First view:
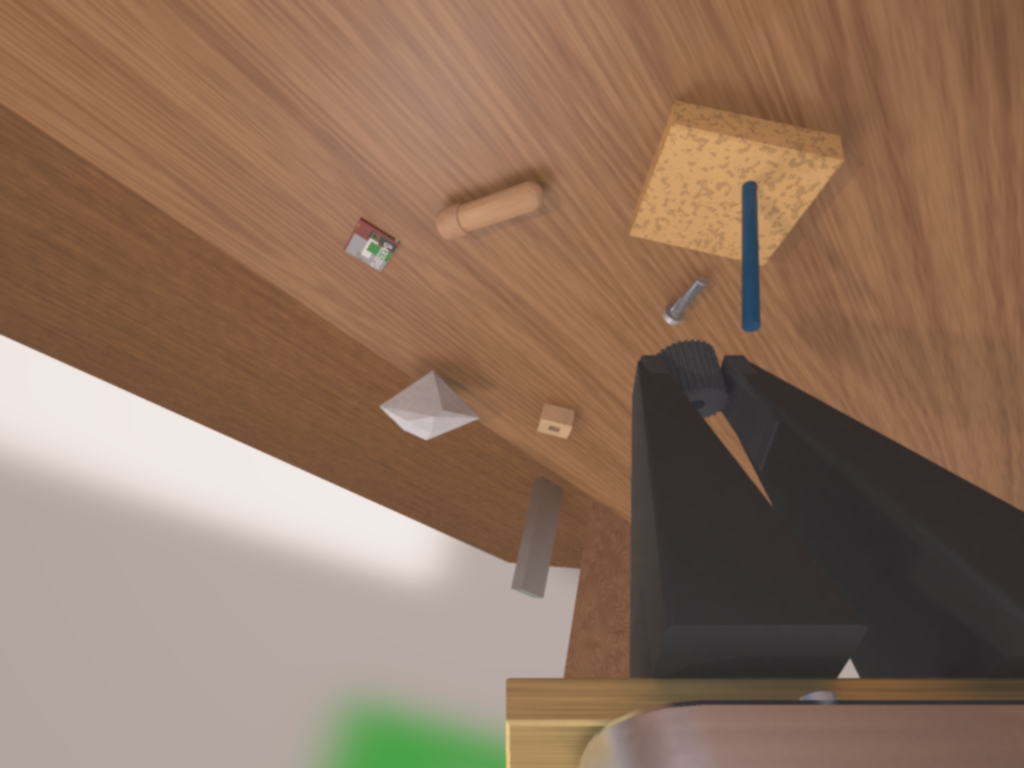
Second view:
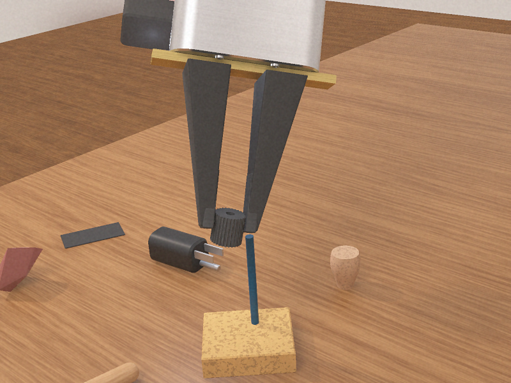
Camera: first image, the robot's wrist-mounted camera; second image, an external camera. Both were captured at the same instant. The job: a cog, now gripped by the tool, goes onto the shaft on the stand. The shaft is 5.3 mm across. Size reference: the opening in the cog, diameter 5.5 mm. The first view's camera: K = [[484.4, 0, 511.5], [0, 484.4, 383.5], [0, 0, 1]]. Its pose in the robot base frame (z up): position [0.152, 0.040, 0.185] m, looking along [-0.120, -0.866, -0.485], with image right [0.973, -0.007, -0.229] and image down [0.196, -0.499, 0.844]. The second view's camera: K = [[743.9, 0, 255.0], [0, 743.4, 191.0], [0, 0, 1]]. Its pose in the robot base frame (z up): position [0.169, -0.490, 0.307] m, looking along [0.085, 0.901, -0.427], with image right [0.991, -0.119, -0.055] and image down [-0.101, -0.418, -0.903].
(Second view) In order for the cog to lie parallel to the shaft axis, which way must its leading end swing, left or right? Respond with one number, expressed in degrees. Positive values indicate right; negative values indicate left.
+13

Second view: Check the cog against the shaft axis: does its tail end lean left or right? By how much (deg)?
13° right

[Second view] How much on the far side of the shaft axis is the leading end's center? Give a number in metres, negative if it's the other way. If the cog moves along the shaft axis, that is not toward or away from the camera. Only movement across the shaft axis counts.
-0.0149

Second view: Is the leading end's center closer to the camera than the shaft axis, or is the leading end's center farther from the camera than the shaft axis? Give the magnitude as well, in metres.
0.0149 m closer

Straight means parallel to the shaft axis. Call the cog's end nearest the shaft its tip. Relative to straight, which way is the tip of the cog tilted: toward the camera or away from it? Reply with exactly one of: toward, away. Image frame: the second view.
toward

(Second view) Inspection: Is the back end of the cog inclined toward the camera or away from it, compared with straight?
The back end is inclined 6° away from the camera.

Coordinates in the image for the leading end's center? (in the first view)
[683, 358]

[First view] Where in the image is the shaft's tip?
[751, 326]

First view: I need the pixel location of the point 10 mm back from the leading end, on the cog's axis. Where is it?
[690, 383]

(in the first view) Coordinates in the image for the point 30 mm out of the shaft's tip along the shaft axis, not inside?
[752, 412]

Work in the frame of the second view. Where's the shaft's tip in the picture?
[249, 236]

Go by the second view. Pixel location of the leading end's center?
[225, 241]

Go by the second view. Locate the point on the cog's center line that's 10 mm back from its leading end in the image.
[228, 225]

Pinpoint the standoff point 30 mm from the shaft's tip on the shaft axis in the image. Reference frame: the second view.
[246, 193]

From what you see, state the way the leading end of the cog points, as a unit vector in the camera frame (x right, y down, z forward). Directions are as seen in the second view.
[-0.16, 0.94, 0.31]

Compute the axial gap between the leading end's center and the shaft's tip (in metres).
0.0062

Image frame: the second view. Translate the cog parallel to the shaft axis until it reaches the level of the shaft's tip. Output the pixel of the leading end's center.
[226, 249]

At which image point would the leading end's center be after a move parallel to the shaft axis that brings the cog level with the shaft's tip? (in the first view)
[684, 343]
